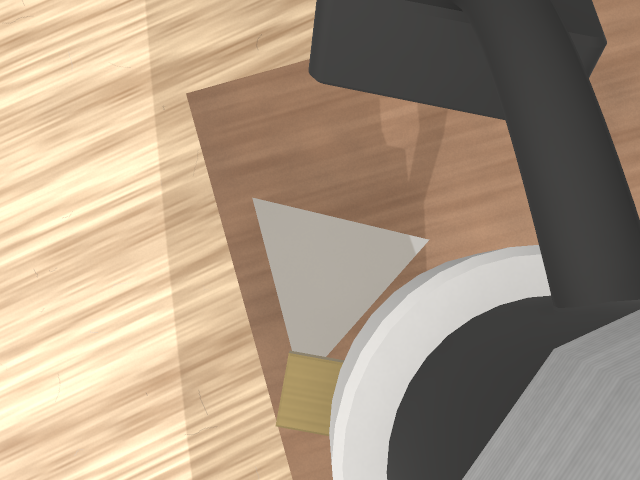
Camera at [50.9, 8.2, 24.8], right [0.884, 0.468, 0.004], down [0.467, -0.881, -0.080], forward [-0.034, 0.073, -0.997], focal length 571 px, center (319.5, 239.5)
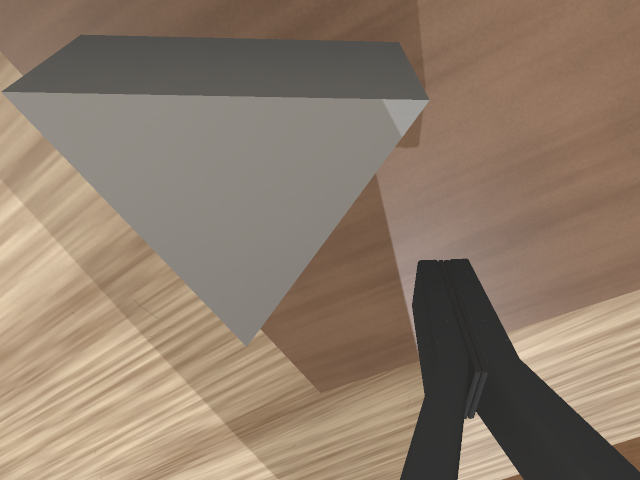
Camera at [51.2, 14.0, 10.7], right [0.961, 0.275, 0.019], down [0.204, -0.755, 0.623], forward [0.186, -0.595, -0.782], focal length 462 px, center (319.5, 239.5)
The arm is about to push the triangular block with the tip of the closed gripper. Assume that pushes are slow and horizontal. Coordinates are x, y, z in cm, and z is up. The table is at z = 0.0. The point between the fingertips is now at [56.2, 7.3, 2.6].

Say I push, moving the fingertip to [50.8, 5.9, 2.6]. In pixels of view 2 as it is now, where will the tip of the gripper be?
[205, 280]

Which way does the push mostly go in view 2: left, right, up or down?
left

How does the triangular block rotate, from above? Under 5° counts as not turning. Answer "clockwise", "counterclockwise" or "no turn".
clockwise
